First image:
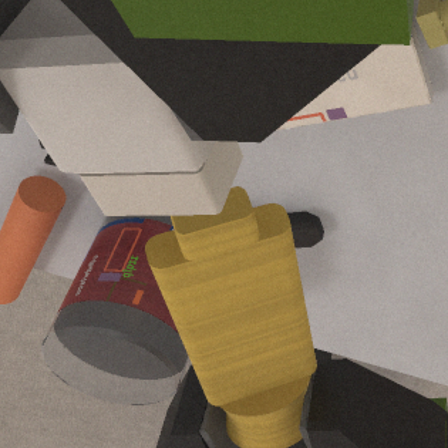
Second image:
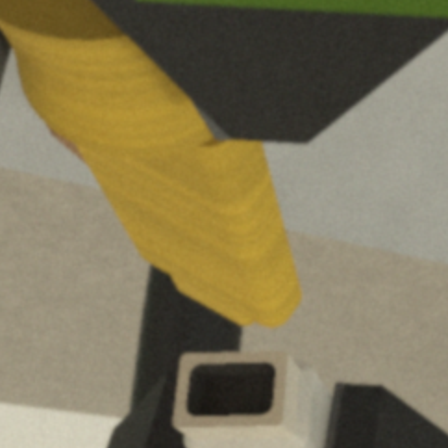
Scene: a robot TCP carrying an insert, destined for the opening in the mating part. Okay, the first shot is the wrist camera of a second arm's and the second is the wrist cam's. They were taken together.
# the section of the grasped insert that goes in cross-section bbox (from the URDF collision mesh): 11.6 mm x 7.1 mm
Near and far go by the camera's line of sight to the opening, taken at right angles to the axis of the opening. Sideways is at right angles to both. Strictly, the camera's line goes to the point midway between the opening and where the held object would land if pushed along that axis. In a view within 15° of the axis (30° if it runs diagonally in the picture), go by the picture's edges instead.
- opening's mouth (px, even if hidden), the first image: (174, 183)
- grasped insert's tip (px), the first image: (211, 209)
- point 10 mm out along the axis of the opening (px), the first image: (203, 238)
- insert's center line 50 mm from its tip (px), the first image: (264, 385)
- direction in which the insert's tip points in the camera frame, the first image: [0.00, -0.63, -0.78]
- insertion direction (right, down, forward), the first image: [-0.14, -0.65, -0.75]
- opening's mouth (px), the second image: (231, 389)
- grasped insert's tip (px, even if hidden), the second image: (227, 288)
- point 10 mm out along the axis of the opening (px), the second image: (206, 365)
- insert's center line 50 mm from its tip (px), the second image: (121, 41)
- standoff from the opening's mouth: 13.8 mm
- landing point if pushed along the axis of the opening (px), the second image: (258, 327)
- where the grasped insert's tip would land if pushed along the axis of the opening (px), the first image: (175, 136)
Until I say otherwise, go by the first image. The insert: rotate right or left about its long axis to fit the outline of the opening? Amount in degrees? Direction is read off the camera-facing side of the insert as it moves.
left, 29°
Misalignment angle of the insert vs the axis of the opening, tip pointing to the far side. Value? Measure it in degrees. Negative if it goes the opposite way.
-5
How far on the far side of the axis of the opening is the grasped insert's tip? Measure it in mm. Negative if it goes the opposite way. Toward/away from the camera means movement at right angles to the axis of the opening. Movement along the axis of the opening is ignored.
9.3
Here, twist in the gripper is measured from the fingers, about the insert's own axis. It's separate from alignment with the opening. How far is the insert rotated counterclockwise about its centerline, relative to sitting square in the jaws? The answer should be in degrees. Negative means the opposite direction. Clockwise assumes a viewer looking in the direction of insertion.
-24
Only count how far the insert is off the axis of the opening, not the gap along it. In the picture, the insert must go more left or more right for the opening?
More left
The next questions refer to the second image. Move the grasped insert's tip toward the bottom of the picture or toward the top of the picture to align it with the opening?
down
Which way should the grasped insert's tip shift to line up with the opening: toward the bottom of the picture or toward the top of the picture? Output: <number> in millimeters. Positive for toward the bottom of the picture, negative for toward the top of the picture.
9.2
